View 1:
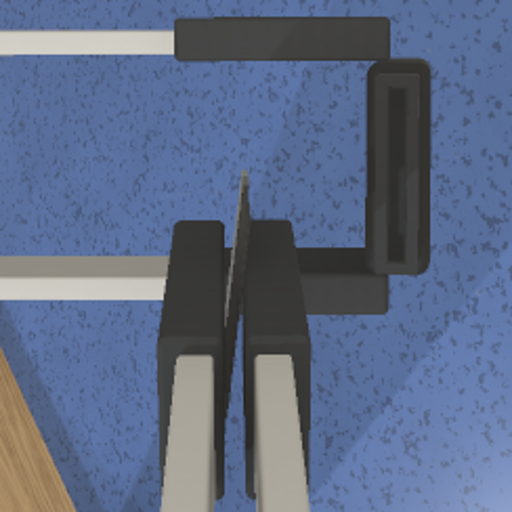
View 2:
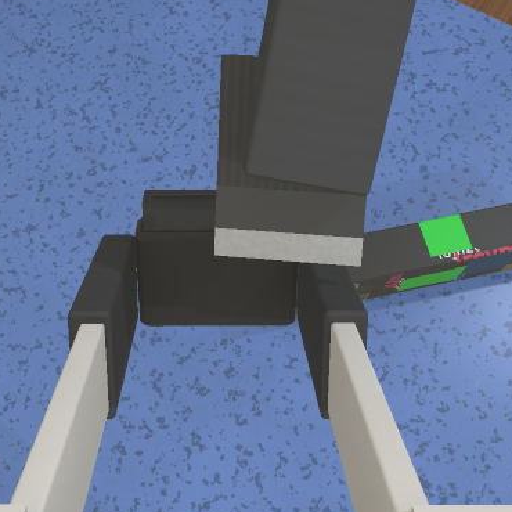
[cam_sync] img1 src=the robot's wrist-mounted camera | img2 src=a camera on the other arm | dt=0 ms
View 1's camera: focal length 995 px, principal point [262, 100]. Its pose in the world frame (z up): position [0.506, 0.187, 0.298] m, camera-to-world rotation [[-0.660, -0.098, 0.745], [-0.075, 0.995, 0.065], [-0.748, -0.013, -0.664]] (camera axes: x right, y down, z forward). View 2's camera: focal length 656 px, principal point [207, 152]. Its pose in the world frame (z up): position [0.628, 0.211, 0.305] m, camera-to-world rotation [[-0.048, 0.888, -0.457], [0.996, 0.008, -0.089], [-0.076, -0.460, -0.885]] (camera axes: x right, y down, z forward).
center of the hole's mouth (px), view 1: [396, 175]
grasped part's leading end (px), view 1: [235, 248]
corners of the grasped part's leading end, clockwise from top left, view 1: [241, 171], [247, 171], [229, 324], [223, 323]
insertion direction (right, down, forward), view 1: [0.16, -0.07, 0.98]
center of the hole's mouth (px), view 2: [216, 196]
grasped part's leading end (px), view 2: [286, 259]
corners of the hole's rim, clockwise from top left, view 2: [153, 194], [279, 193], [281, 198], [152, 199]
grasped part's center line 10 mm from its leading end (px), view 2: [290, 189]
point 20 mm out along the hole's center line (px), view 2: [216, 80]
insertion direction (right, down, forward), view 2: [0.01, 0.92, 0.40]
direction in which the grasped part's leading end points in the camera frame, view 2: [-0.03, 0.98, 0.21]
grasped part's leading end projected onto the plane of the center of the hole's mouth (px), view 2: [286, 262]
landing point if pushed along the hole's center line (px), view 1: [236, 247]
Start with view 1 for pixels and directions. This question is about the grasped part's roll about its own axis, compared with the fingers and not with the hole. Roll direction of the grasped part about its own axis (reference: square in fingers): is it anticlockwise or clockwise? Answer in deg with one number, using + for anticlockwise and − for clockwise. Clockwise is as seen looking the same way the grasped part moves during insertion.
-7
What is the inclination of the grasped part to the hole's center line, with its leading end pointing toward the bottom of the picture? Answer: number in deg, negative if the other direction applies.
-2
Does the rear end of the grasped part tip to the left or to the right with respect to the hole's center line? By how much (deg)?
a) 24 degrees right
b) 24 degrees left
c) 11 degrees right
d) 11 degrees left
c
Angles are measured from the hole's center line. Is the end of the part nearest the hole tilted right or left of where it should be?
left
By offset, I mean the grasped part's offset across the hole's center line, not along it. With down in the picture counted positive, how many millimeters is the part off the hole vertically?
9.6 mm
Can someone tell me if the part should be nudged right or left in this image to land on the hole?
It should be nudged right.
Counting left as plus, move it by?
-19.9 mm
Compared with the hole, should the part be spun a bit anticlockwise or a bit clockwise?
anticlockwise
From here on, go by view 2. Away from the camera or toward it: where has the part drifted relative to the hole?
Toward it
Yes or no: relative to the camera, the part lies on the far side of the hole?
No
